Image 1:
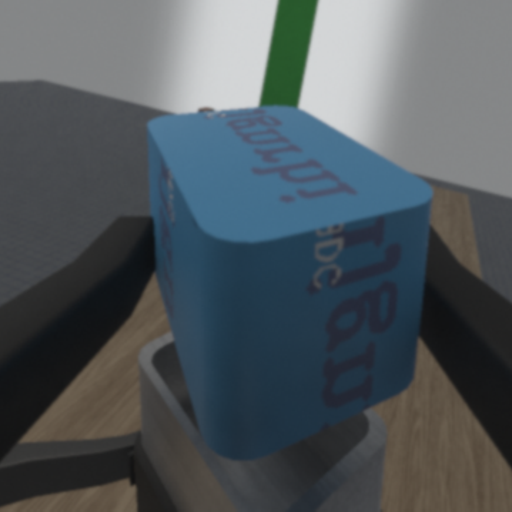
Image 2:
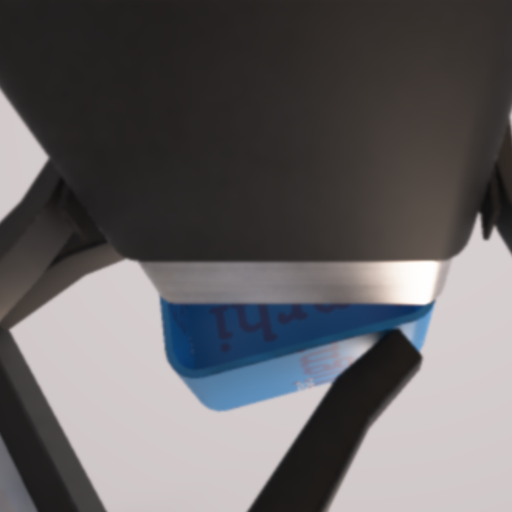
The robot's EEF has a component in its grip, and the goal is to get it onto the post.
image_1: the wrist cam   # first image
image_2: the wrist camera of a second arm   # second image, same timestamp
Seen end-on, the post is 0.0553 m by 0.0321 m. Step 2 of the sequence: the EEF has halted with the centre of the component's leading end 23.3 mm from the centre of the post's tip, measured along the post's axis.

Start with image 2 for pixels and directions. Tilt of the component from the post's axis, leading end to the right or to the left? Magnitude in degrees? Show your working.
Leading end at x=293, y=267
30 mm back along its center line: x=301, y=309
If it were straight, that would be at x=301, y=309
The difference has a component of 0.0 px to the left
At about 3.84 px/mm, that's 0.0 / 3.84 = 0.0 mm
Its rear end leans asin(0.0 / 30) = 0° that way
Final answer: 0 degrees

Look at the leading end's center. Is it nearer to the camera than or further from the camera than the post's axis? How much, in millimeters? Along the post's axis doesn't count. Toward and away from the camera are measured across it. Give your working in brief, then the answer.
Image 2: leading end at x=293, y=267, post at x=303, y=224
Image 1: leading end at x=265, y=303, post at x=253, y=387
Let g be the gap along the axis, d the offset away from image 2's camera, and s the offset to the right in image 2
s ≈ -3.6 mm
In image 2 it looks 9.1 mm out along the axis: 0.42 g - 0.91 d - 0.03 s = 9.1
In image 1 it looks 14.4 mm out along the axis: 0.71 g + 0.27 d + 0.65 s = 14.4
Solving: g = 23.3 mm, d = 0.9 mm
Final answer: 0.9 mm further

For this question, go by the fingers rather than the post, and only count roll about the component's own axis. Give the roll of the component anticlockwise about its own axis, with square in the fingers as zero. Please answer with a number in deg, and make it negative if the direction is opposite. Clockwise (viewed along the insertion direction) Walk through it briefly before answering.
Across its leading end, its midline runs from x=159, y=300 to x=420, y=235
Square in the fingers, that would run from x=178, y=354 to x=393, y=191
So it's rolled about 25° anticlockwise
Final answer: +25

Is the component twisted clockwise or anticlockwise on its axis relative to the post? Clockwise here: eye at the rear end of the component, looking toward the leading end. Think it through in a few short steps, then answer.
Across its leading end, its midline runs from x=159, y=300 to x=420, y=235
Matched to the post, that would run from x=160, y=267 to x=426, y=267
So it's rolled about 15° clockwise
Final answer: clockwise

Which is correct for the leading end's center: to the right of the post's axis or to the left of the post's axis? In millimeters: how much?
3.6 mm left

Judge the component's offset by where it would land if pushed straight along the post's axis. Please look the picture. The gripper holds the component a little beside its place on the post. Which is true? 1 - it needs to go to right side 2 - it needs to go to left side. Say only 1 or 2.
1
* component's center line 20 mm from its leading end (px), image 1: x=267, y=214
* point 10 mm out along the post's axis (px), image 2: x=306, y=244
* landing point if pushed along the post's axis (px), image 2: x=284, y=223
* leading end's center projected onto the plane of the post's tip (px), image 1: x=263, y=398
